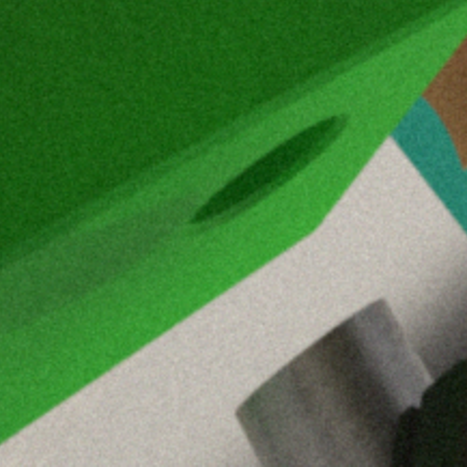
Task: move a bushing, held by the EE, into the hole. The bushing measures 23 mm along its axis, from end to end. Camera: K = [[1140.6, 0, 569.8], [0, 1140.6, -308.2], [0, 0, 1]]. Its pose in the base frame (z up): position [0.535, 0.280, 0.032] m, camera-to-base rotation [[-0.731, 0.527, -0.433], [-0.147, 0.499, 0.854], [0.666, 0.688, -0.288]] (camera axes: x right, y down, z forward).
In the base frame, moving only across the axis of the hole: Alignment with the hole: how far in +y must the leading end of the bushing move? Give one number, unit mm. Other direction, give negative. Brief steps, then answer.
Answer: Move right ≈ 4.1 mm, along [-1.00, 0.02, 0.08]
Move away from the camera ≈ -0.4 mm, along [0.02, 1.00, 0.03]
y: 4.1 × 0.02 + -0.4 × 1.0 = -0.3 mm
So: -0.3
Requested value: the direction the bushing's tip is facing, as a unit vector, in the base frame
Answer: [-0.10, 0.06, -0.99]
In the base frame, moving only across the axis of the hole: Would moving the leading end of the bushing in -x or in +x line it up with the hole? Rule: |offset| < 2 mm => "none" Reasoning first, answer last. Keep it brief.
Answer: Move right ≈ 4.1 mm, along [-1.00, 0.02, 0.08]
Move away from the camera ≈ -0.4 mm, along [0.02, 1.00, 0.03]
x: 4.1 × -1.0 + -0.4 × 0.02 = -4.1 mm
So: -x
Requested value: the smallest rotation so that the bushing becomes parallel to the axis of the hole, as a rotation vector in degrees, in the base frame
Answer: [-2, -2, 0]
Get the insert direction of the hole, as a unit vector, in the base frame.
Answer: [-0.08, 0.03, -1.00]
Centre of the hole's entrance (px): (269, 175)
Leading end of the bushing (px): (312, 354)
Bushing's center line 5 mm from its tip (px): (344, 413)
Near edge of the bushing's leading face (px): (306, 347)
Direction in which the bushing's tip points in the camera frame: [-0.59, -0.71, 0.38]
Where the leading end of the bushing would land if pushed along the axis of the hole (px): (226, 207)
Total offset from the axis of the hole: 4.1 mm
